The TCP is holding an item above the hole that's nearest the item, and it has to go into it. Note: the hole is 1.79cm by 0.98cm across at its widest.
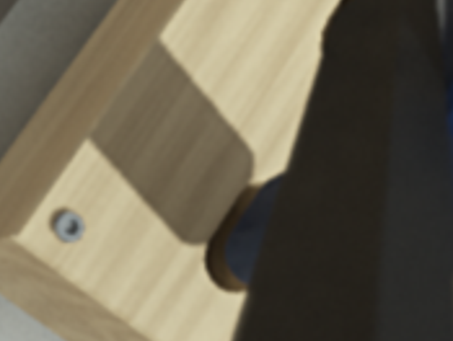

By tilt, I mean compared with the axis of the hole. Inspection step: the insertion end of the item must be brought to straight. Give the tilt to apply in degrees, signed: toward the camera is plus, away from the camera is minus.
8°
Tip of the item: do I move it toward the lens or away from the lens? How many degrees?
Toward the lens, 8°
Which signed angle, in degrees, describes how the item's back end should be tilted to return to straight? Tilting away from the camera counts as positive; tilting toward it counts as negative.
+8°
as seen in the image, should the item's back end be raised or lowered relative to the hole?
it should be lowered.
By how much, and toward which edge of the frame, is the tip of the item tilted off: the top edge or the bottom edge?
5° toward the bottom edge
